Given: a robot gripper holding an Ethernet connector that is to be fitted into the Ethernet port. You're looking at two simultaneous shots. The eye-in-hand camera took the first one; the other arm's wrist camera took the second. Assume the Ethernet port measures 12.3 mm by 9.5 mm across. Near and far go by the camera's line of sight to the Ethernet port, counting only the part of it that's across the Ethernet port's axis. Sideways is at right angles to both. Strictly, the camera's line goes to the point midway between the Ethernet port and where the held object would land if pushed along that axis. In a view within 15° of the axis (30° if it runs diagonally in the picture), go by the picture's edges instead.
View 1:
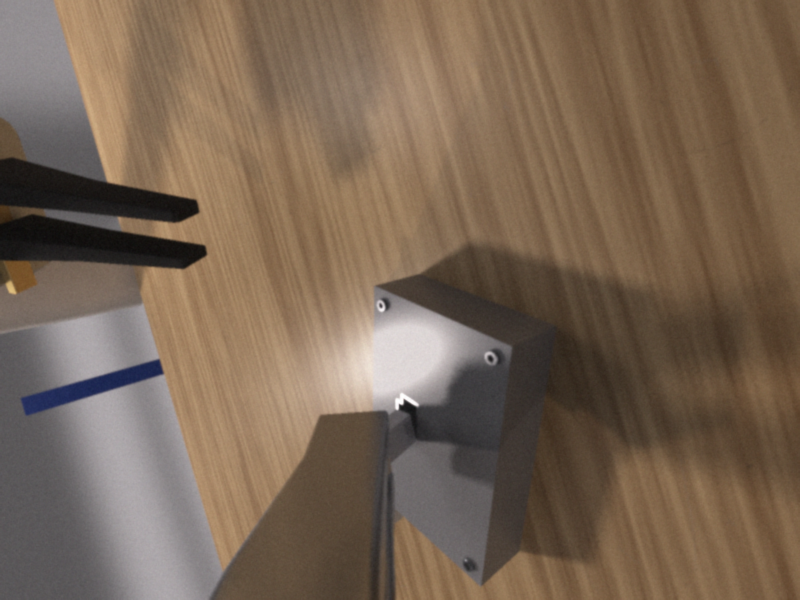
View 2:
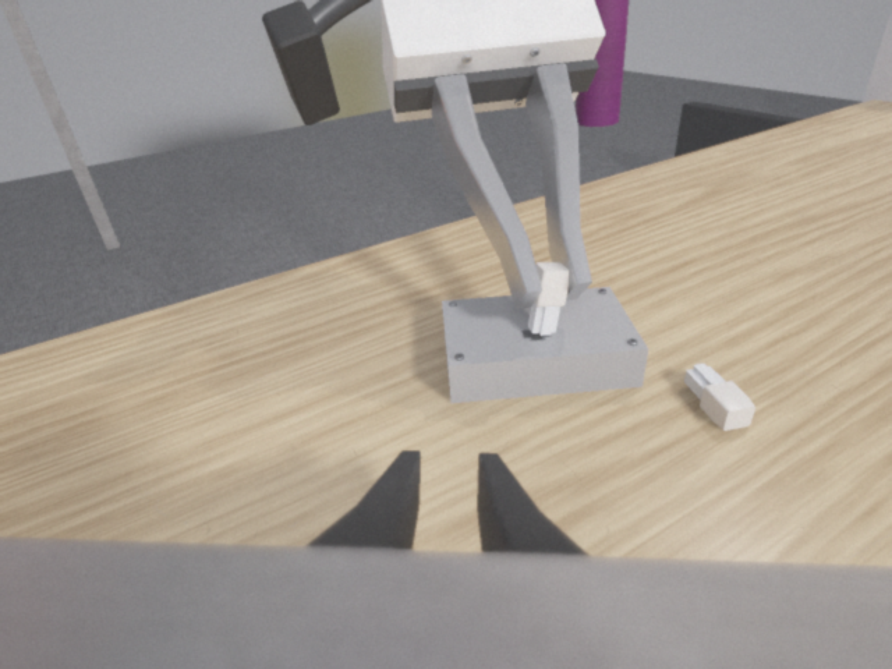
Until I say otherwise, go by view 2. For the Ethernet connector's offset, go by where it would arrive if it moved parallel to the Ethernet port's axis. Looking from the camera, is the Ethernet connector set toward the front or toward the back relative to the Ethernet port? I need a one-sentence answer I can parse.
It is set toward the back.
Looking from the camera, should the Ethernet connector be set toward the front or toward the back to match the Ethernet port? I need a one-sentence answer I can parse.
It should be set toward the front.
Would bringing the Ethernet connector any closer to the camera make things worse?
No
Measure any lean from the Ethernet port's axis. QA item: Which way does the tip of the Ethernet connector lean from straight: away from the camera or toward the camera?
The tip leans 7° toward the camera.
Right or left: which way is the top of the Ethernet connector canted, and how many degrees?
Right, 7 degrees
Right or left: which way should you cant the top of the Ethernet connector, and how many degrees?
Left, 7 degrees
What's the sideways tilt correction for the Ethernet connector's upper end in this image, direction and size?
Left, 7°
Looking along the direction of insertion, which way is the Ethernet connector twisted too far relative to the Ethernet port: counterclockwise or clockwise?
counterclockwise
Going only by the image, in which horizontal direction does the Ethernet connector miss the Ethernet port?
Rightward
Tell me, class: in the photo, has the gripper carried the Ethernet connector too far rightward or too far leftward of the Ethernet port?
It has carried it too far rightward.
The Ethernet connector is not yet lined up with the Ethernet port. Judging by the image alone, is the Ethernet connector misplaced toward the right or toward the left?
Toward the right
